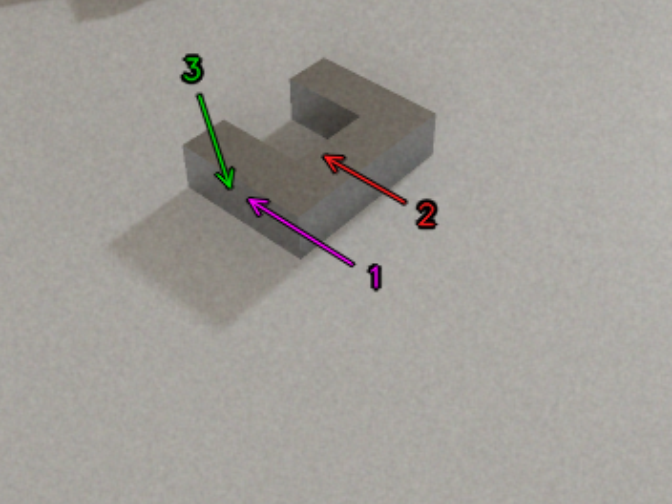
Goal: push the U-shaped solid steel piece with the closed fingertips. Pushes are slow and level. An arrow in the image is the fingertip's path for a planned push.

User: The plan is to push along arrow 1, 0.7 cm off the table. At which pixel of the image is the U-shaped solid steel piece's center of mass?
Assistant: [321, 154]

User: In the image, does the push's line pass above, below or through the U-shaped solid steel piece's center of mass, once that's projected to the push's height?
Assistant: Below it

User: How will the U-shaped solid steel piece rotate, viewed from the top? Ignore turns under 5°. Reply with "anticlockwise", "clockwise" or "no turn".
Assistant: clockwise
